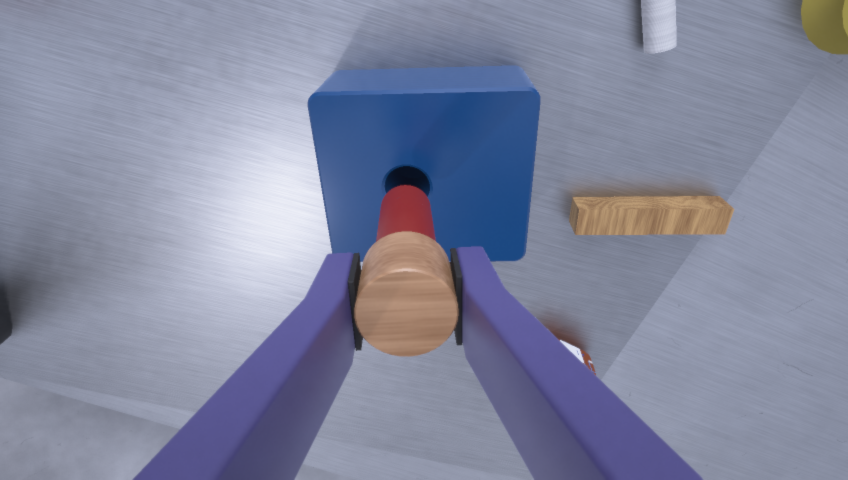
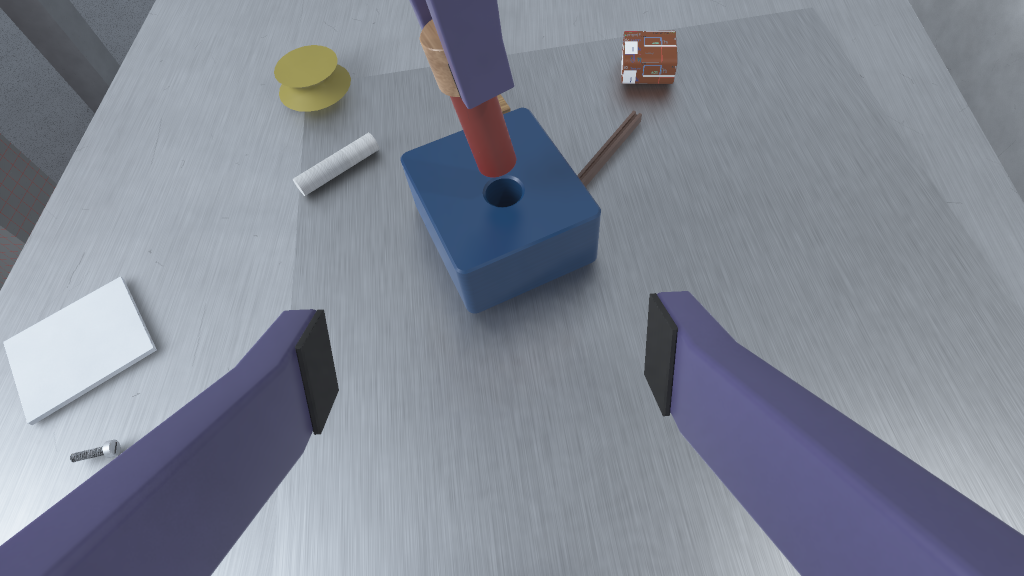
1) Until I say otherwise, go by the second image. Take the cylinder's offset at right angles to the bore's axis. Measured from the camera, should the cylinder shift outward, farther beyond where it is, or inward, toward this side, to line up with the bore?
Inward
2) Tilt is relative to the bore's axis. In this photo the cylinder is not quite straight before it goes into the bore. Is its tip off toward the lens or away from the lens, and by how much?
Toward the lens, 2°
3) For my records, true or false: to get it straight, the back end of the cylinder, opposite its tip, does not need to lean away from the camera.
True
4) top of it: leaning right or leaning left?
left
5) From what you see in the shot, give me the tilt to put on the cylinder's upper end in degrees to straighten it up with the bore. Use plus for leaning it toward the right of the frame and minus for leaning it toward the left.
9°
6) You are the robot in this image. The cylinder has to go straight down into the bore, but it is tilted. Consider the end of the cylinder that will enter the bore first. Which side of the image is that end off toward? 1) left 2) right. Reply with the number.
2
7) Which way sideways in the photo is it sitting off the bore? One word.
left
